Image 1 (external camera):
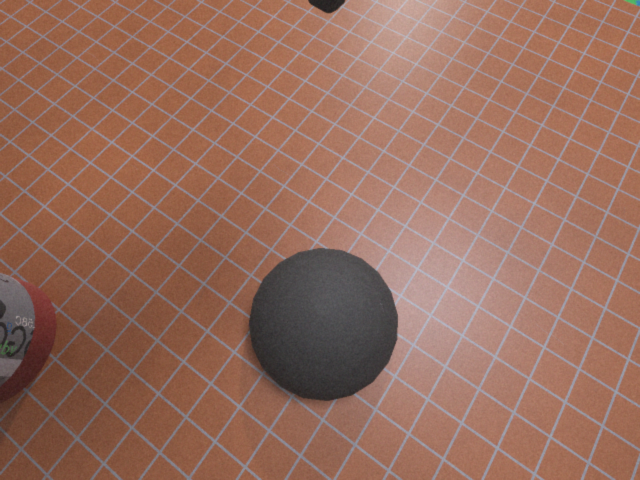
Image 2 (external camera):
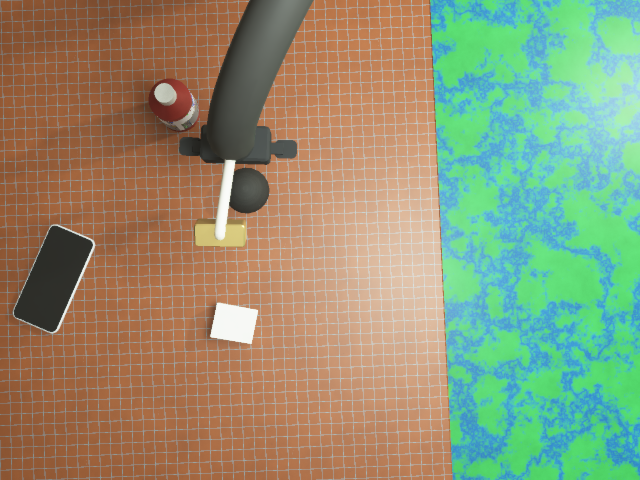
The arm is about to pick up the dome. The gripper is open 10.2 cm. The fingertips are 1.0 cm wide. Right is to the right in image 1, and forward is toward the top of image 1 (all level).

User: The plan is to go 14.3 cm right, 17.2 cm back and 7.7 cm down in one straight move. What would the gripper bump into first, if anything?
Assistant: Nothing
